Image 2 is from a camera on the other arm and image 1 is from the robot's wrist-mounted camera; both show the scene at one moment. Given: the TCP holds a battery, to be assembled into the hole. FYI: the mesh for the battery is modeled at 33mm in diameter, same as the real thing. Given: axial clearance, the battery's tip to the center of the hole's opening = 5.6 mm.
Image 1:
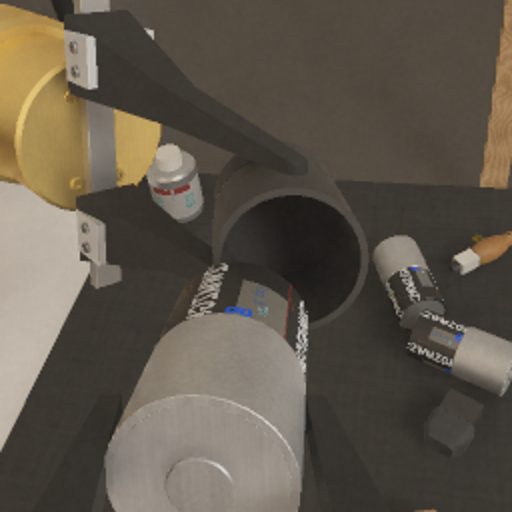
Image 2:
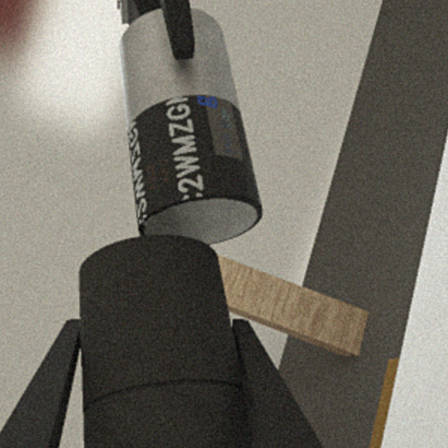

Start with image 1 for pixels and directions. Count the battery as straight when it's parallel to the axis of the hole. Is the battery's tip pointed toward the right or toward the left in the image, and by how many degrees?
Toward the right, 8°

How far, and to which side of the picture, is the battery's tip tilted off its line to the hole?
8° to the right

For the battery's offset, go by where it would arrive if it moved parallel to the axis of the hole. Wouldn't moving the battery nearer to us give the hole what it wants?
Yes

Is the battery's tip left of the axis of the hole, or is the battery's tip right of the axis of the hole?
left

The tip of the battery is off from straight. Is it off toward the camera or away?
away
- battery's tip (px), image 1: [240, 324]
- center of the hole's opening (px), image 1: [290, 262]
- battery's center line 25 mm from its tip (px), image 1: [227, 375]
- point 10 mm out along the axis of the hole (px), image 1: [294, 278]
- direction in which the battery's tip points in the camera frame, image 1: [0.13, -0.30, 0.95]
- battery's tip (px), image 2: [200, 225]
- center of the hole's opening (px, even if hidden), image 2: [149, 270]
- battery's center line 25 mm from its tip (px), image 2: [187, 143]
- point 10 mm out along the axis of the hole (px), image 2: [145, 238]
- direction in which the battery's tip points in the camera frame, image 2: [0.12, 0.89, -0.44]
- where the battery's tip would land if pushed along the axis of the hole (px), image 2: [204, 243]
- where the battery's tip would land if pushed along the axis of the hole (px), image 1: [239, 314]
